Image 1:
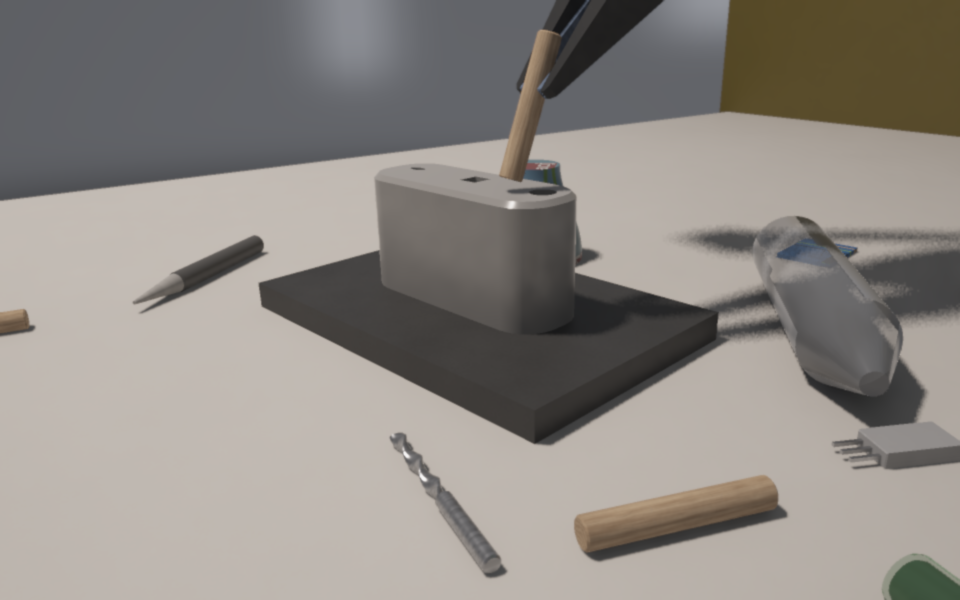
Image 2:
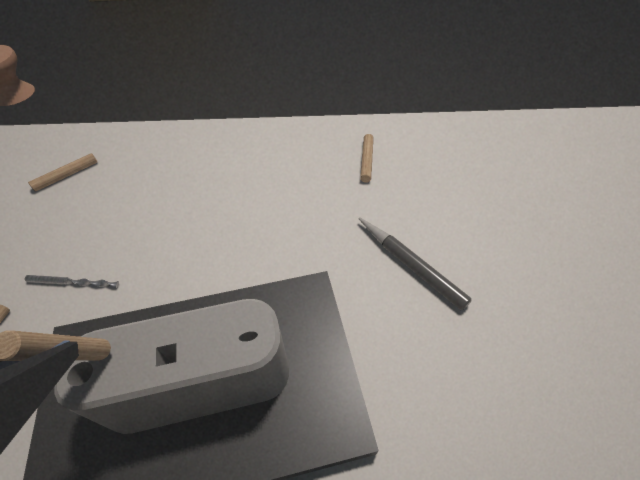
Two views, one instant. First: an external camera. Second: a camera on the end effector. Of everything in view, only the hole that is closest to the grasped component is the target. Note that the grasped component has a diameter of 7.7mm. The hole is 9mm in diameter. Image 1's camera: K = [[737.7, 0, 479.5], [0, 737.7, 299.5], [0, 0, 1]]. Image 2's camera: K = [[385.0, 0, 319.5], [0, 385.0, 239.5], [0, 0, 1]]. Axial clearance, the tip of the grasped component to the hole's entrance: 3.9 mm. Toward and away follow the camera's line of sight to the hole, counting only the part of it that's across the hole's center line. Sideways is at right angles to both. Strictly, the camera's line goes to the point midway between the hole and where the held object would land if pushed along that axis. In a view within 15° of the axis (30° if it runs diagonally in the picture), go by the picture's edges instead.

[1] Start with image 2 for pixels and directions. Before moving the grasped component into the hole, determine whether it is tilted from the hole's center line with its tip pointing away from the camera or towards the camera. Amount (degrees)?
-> away, 11°

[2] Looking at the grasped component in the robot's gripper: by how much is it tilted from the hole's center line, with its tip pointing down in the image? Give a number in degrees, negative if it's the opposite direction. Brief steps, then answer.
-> Tip at (101, 349)
30 mm back along its center line: (46, 347)
If it were straight, that would be at (55, 313)
The difference has a component of 33.5 px down in the image
At about 3.89 px/mm, that's 33.5 / 3.89 = 8.6 mm
Its back end leans asin(8.6 / 30) = 17° that way, so its tip points up in the image
Final answer: -17

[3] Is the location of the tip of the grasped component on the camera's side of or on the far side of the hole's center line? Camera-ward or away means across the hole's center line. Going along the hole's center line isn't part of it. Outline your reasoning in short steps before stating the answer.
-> Image 2: tip at (101, 349), hole at (80, 373)
Image 1: tip at (510, 179), hole at (542, 192)
Let g be the gap along the axis, d the offset away from image 2's camera, and s the offset downward in image 2
s ≈ -10.1 mm
In image 2 it looks 0.0 mm out along the axis: 0.59 g + 0.81 d + 0.04 s = 0.0
In image 1 it looks 4.1 mm out along the axis: 0.98 g - 0.22 d + 0.02 s = 4.1
Solving: g = 3.9 mm, d = -2.3 mm
Final answer: camera's side

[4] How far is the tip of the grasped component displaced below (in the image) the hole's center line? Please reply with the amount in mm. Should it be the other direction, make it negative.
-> -10.1
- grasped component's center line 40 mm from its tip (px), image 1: (544, 53)
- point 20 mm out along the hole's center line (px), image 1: (543, 128)
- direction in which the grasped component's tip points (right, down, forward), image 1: [-0.26, 0.95, 0.16]
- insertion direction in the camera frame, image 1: [0.02, 0.93, 0.36]
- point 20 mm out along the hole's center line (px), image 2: (48, 353)
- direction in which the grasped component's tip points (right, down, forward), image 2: [0.00, 0.29, 0.96]
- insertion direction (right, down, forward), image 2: [0.02, 0.60, 0.80]
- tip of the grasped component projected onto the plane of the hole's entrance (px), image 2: (105, 353)
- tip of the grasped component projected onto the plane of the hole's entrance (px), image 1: (510, 191)
